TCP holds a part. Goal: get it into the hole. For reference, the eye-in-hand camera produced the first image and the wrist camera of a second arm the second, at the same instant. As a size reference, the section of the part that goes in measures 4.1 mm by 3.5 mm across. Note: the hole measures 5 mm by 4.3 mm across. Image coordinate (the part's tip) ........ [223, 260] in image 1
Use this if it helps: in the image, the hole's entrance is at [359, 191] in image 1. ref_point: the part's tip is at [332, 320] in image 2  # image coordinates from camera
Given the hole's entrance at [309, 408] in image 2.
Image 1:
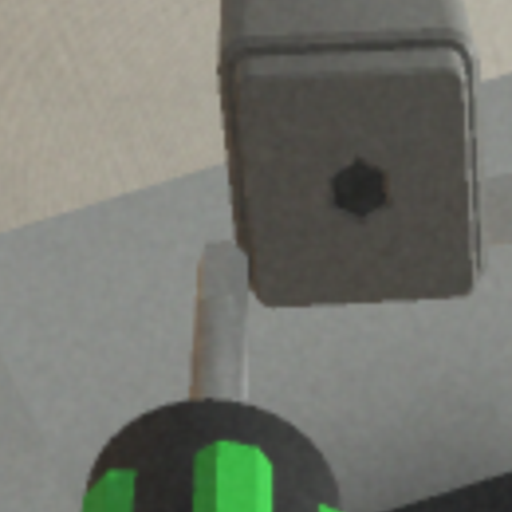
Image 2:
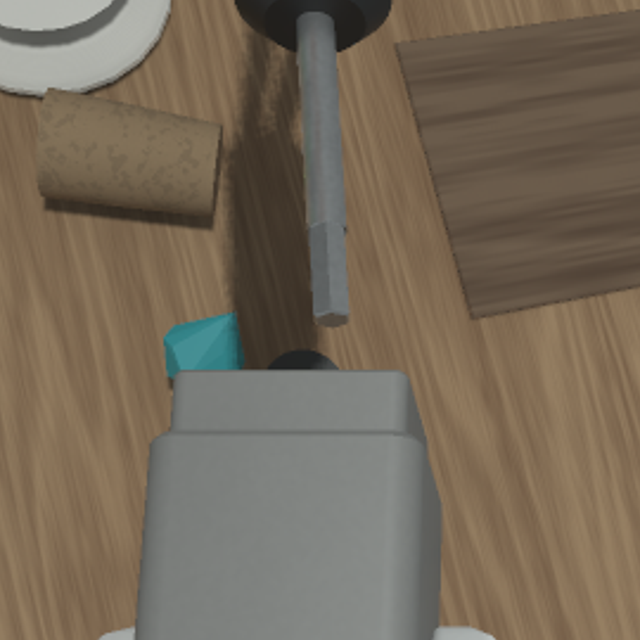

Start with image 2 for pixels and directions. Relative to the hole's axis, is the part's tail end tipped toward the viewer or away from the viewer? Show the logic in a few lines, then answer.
Tip at [332, 320]
30 mm back along its center line: [317, 64]
If it were straight, that would be at [344, 61]
The difference has a component of 5.0 px away from the viewer
At about 5.56 px/mm, that's 5.0 / 5.56 = 0.9 mm
Its tail end leans asin(0.9 / 30) = 2° that way, so its tip points toward the viewer
=> away

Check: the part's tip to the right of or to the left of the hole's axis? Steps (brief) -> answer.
Tip at [332, 320], hole at [309, 408]
Gap along the axis ≈ 13.9 mm
Pushed straight in, it lands at [325, 450]
Its miss has a component of 18.5 px to the right
Scale that way ≈ 10.72 px/mm
Offset = 18.5 / 10.72 = 1.7 mm
=> right

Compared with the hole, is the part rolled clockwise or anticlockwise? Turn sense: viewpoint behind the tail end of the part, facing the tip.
clockwise

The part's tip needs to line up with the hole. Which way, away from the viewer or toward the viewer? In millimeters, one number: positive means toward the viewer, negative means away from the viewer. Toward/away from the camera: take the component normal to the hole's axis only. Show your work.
Image 2: tip at [332, 320], hole at [309, 408]
Image 1: tip at [223, 260], hole at [359, 191]
Let g be the gap along the axis, d the offset away from image 2's camera, and s the offset to the right in image 2
s ≈ 1.7 mm
In image 2 it looks 9.0 mm out along the axis: 0.93 g - 0.36 d = 9.0
In image 1 it looks -11.3 mm across the axis (right is positive): -0.99 d - 0.16 s = -11.3
Solving: g = 14.0 mm, d = 11.1 mm
=> 11.1

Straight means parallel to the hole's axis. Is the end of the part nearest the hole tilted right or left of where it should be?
right
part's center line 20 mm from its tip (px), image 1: [218, 381]
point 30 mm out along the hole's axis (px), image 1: [373, 322]
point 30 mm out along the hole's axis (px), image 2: [324, 116]
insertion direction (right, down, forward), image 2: [0.00, 0.97, -0.25]
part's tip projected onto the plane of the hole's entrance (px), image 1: [225, 203]

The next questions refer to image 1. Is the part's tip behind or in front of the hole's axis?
behind

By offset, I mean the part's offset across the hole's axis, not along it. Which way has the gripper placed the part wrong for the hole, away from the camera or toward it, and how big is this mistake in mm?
Away from the camera, 1.1 mm.
